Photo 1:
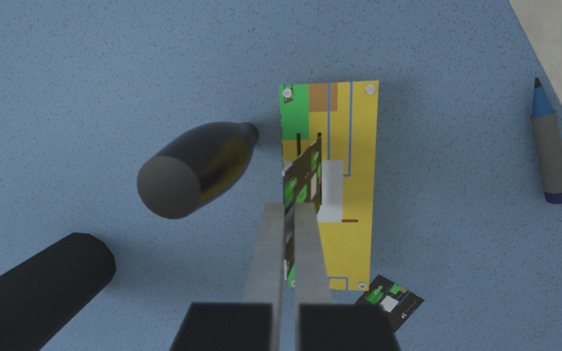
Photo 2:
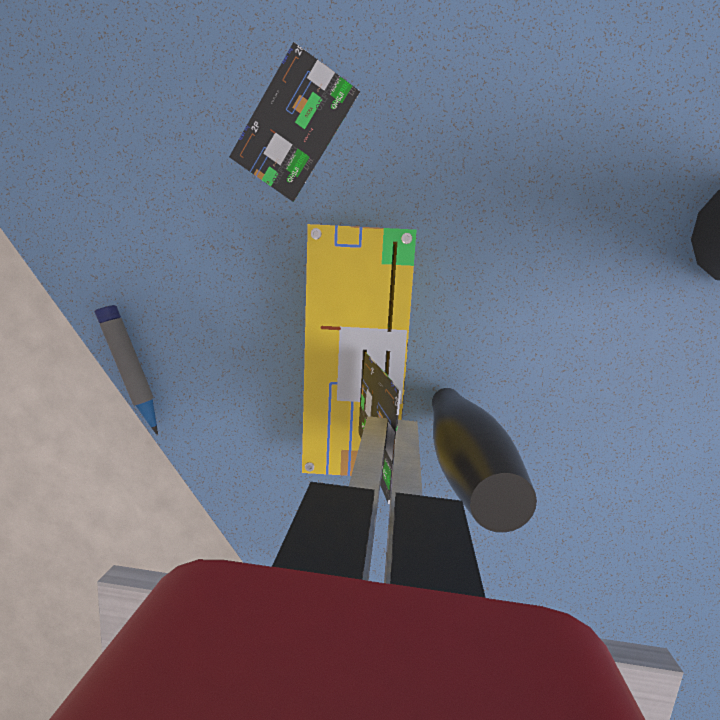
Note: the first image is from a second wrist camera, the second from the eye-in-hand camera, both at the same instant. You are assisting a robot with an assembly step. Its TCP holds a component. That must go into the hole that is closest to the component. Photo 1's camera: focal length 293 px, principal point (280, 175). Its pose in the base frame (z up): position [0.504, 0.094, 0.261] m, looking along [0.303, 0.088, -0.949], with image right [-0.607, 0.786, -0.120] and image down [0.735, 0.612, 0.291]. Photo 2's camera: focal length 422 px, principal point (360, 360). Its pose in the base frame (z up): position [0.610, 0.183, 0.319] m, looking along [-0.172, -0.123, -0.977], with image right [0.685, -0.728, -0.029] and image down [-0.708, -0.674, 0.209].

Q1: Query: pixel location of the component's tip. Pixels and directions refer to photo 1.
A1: (320, 173)
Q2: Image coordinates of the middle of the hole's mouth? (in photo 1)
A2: (319, 170)
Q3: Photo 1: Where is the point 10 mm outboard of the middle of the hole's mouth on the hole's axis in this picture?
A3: (319, 174)
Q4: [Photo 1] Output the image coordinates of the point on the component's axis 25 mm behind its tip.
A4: (312, 185)
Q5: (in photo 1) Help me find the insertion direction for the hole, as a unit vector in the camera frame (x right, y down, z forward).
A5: [0.12, -0.29, 0.95]
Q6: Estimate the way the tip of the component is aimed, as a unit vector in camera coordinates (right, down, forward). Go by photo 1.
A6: [0.31, -0.29, 0.91]
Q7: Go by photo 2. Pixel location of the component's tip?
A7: (362, 393)
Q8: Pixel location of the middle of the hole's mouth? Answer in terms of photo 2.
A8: (362, 391)
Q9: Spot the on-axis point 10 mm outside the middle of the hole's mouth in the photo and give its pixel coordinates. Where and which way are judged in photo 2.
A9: (362, 395)
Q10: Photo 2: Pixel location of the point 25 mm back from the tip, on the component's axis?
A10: (369, 405)
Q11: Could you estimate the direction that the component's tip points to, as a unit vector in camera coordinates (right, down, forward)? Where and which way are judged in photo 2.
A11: [-0.16, -0.21, 0.96]
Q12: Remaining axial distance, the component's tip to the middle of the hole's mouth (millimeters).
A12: 7.6 mm
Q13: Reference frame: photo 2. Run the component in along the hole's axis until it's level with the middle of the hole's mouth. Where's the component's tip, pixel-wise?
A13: (362, 390)
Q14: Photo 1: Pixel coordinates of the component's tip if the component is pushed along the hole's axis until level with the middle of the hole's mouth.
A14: (319, 170)
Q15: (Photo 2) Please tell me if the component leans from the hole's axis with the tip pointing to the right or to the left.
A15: left
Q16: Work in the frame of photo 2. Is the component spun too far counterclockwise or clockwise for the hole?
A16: Clockwise
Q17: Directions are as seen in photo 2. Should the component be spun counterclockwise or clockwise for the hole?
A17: Counterclockwise
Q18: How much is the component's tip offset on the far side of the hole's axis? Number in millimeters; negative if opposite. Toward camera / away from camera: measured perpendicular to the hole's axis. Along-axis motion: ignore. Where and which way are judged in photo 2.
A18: -0.5
